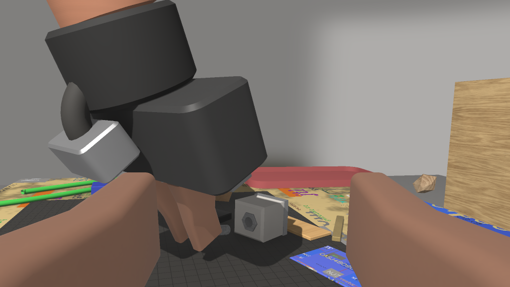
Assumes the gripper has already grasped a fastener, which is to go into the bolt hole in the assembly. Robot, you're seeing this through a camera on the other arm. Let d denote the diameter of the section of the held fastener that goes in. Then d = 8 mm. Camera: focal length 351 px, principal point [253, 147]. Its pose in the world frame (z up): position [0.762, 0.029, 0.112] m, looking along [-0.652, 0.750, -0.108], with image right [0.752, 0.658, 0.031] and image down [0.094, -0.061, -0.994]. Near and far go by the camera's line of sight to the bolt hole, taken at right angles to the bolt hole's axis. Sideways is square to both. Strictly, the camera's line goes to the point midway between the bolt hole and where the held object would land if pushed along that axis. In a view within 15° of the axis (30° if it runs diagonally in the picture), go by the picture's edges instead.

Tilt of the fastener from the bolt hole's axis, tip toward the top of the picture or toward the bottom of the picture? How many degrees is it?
Unclear from this view: somewhere between 6.0° up and 30.0° down. I'd look again from closer, or from another side.
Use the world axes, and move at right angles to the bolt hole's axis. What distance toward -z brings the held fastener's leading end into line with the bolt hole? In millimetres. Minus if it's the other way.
0
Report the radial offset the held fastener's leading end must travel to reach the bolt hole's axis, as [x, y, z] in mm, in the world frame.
[0.0, 0.0, 0.4]
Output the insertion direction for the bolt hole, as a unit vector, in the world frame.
[0.00, 1.00, 0.00]
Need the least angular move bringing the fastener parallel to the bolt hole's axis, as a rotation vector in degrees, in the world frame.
[11, 0, 2]
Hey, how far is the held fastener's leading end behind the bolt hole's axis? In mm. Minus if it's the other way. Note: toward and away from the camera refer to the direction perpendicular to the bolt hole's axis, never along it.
0
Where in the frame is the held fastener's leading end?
[227, 229]
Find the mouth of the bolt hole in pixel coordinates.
[248, 222]
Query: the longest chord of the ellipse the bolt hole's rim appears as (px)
11
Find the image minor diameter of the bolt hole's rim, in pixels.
7
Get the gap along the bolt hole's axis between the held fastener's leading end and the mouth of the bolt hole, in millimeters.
26
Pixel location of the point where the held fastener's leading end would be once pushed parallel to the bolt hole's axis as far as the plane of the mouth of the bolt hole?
[248, 222]
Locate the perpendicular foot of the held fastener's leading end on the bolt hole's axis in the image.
[227, 229]
